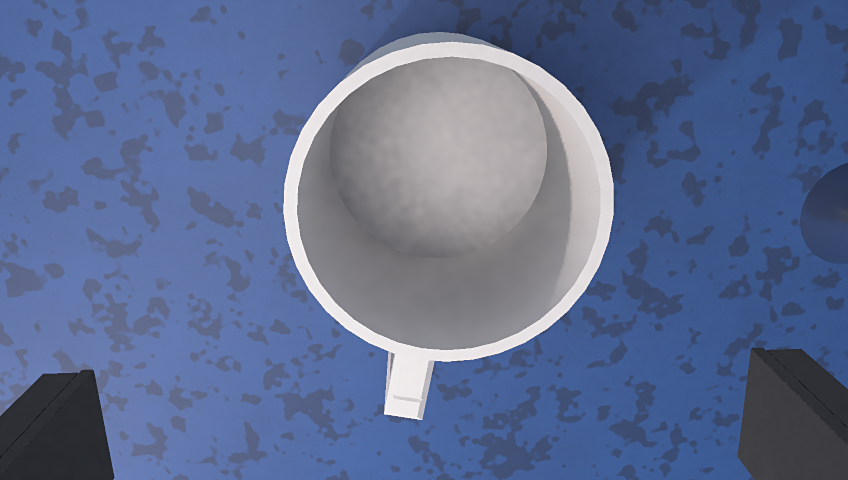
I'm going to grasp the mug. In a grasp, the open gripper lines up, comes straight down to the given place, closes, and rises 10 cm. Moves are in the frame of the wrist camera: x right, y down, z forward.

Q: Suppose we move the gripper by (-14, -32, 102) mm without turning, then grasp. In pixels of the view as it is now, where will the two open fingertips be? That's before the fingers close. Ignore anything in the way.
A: (213, 224) and (540, 213)

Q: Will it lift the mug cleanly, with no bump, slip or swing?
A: Yes.
